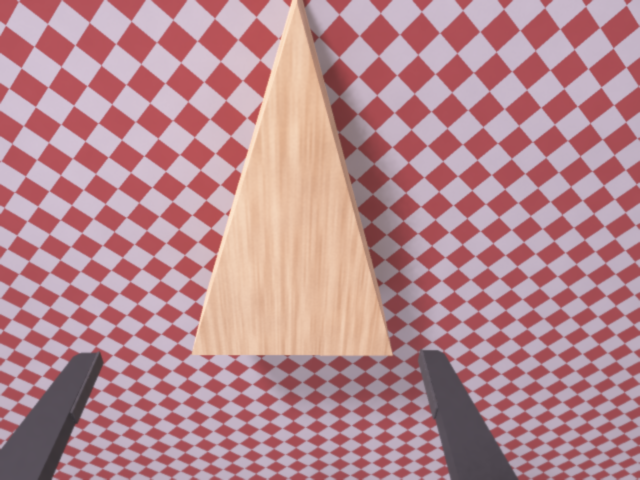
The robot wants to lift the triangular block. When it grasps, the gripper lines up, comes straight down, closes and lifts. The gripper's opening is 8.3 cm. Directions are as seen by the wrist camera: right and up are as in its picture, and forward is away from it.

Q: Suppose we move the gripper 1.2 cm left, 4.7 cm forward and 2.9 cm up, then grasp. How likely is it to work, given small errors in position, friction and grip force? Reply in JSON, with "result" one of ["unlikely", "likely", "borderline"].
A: {"result": "unlikely"}

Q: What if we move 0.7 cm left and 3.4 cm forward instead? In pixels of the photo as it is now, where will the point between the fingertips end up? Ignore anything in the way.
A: (252, 331)

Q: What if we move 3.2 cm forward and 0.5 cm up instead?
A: (274, 317)

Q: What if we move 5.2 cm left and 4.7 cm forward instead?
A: (133, 324)

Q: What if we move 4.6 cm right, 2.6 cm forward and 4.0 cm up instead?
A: (416, 209)

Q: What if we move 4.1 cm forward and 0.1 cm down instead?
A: (276, 329)

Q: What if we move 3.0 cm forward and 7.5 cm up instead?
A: (273, 101)

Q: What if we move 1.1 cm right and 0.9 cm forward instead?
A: (303, 348)

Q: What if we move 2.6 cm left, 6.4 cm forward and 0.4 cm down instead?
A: (216, 326)
